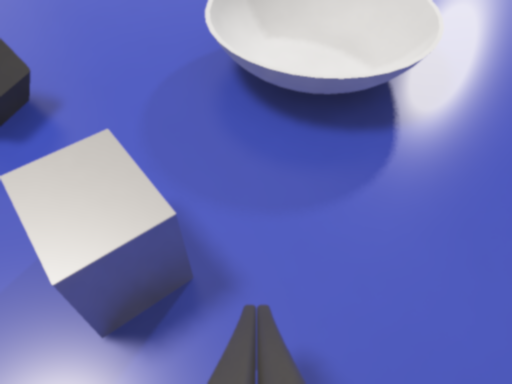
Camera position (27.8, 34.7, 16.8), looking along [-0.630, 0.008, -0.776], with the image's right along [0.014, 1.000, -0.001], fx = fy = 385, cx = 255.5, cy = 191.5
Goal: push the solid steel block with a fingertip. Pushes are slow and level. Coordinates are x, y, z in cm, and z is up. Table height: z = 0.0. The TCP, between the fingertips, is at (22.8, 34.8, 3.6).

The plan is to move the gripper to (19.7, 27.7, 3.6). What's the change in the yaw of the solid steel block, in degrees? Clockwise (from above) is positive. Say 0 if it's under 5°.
27

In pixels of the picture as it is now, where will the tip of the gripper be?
(75, 245)

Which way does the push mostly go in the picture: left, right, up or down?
left
